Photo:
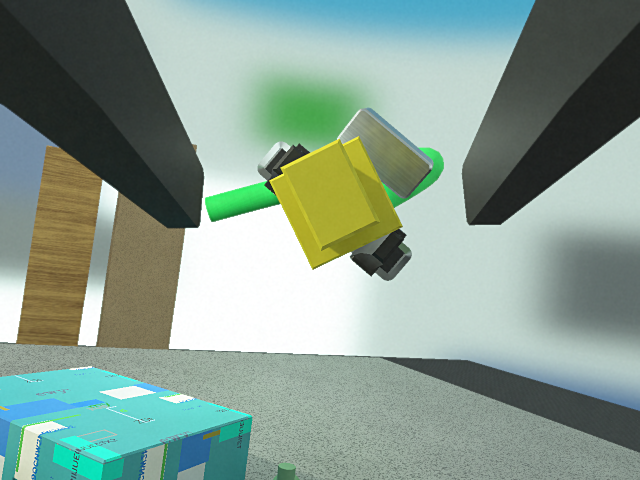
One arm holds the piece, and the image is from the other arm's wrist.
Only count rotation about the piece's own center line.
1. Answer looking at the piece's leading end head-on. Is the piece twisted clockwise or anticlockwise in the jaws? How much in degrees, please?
Clockwise, 23.7°

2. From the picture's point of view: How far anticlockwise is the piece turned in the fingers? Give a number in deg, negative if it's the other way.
-23.7
